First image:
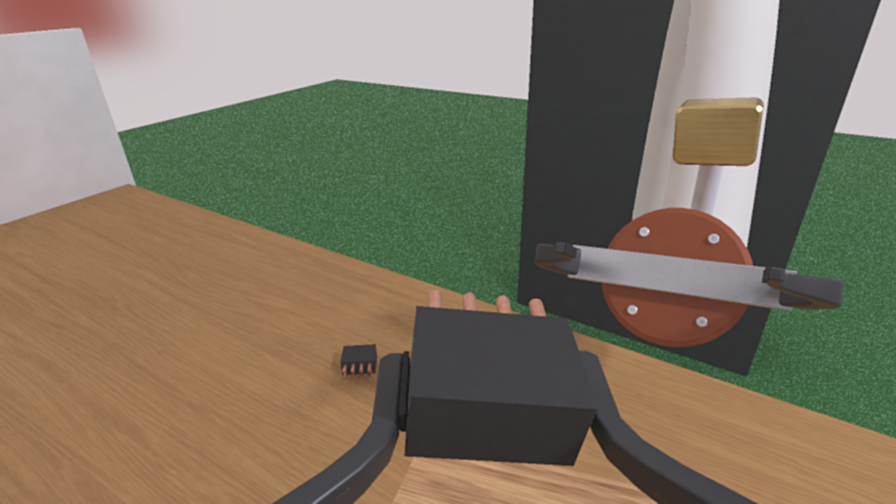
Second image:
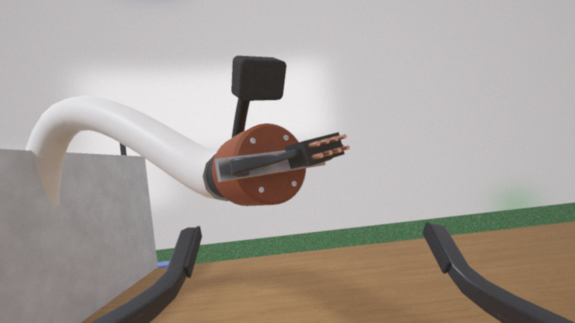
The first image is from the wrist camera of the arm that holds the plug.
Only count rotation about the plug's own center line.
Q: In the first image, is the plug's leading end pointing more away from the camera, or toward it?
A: away
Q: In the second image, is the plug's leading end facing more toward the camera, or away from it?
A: toward
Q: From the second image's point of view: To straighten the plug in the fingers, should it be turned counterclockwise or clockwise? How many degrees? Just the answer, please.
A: clockwise, 7 degrees
